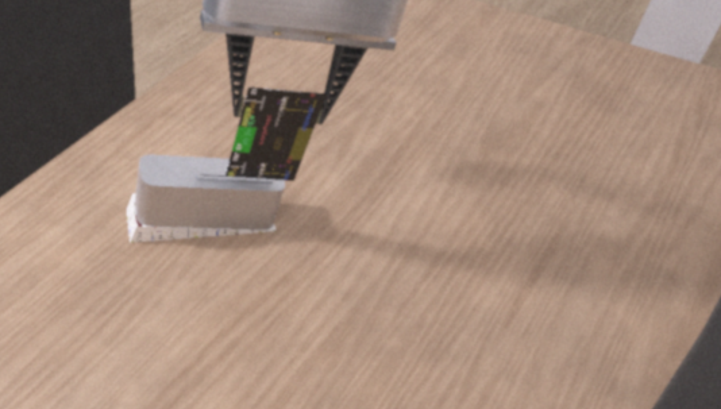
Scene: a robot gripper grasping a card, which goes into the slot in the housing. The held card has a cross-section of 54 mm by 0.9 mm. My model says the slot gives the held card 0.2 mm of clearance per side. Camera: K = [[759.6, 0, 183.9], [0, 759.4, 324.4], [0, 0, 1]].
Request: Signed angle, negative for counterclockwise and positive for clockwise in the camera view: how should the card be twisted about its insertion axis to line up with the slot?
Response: -3°

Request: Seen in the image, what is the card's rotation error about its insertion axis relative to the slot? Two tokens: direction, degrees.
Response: clockwise 3

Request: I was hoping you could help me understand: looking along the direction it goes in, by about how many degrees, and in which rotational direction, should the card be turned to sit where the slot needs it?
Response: 3° counterclockwise

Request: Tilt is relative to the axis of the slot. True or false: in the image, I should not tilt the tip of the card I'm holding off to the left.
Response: True

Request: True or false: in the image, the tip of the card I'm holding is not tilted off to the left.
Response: False

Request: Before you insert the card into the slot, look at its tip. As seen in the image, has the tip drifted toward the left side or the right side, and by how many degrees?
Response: The left side, 2 degrees

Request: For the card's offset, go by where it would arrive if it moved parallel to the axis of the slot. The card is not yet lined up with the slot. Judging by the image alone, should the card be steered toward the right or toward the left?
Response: Toward the left

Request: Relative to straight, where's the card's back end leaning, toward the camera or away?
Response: It's leaning toward the camera.

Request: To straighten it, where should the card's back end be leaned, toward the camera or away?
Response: It should be leaned away from the camera.

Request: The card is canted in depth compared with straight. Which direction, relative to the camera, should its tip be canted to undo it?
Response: Toward the camera
